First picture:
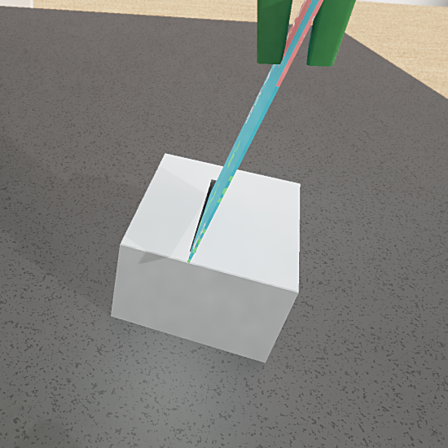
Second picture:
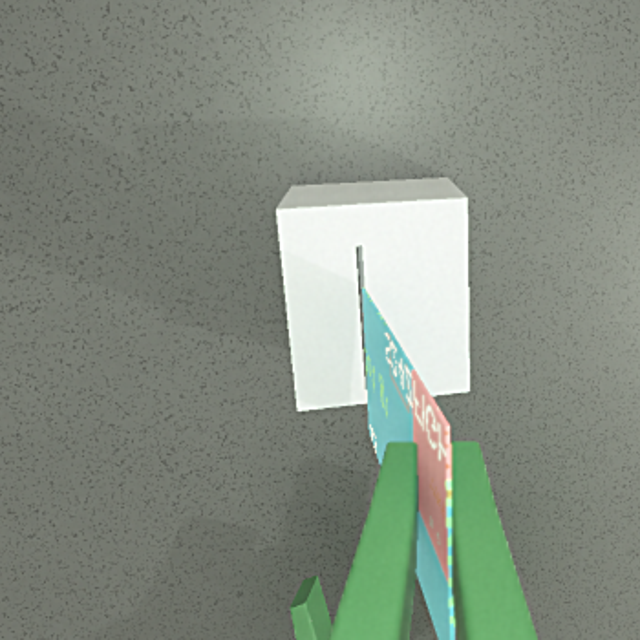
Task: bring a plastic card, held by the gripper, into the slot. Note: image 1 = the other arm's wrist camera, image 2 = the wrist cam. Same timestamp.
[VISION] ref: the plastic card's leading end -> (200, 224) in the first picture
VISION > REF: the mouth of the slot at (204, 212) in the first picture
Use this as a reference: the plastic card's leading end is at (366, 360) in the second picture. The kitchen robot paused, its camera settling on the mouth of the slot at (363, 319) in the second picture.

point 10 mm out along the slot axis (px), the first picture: (209, 191)
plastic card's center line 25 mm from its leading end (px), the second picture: (382, 396)
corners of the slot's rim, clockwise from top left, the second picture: (355, 245), (362, 245), (371, 388), (365, 389)
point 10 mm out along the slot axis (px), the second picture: (364, 333)
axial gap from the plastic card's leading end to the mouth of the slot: 3.4 mm
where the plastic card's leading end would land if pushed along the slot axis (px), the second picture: (366, 355)
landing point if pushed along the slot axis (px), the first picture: (199, 231)
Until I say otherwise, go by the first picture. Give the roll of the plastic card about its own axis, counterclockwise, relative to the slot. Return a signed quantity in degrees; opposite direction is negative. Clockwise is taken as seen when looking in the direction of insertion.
-1.3
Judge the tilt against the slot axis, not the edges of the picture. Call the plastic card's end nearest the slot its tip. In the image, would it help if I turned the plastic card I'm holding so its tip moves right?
Yes
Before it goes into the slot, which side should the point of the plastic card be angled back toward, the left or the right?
It should be angled back toward the right.
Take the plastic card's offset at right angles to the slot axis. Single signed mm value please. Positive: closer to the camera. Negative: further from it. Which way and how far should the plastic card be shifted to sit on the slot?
-14.2
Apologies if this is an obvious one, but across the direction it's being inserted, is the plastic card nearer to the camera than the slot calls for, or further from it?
nearer
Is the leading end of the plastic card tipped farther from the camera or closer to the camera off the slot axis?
closer
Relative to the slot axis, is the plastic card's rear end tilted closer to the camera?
no
